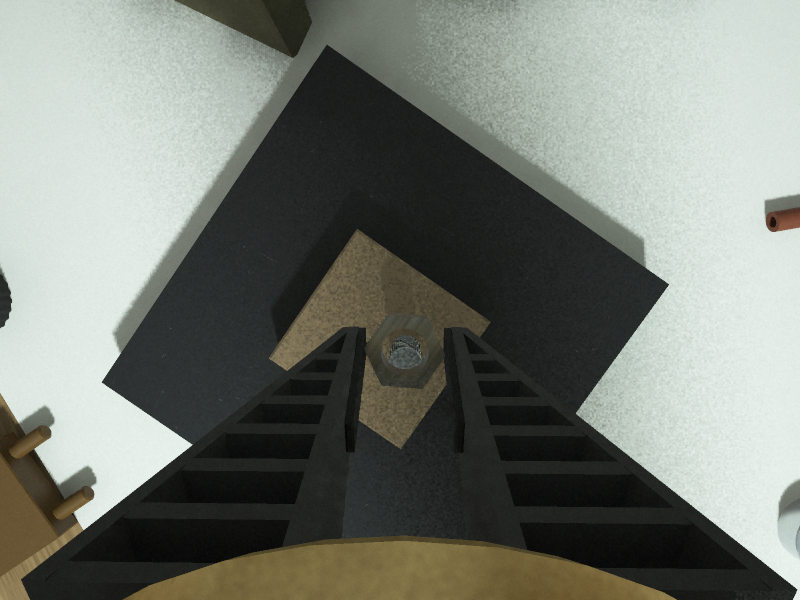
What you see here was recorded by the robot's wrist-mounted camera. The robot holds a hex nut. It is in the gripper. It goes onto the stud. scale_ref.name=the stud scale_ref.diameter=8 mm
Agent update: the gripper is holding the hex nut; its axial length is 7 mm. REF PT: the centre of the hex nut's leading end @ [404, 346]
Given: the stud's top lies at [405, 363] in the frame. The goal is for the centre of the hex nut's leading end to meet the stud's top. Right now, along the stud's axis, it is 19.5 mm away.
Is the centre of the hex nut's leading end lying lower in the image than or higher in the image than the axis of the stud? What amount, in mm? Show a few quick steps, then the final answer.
Leading end at [404, 346], stud at [405, 363]
Gap along the axis ≈ 19.5 mm
Pushed straight on, it lands at [404, 334]
Its miss has a component of 29.1 px toward the top of the picture
Scale that way ≈ 4.37 px/mm
Offset = 29.1 / 4.37 = 6.7 mm
Final answer: Higher, 6.7 mm
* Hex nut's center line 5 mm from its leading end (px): [404, 350]
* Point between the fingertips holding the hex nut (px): [404, 340]
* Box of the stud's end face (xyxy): [388, 347, 422, 380]
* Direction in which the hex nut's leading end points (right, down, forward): [0.02, -0.05, 1.00]
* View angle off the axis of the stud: 10 deg
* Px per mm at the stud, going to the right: 4.4
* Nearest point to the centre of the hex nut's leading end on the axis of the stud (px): [405, 381]
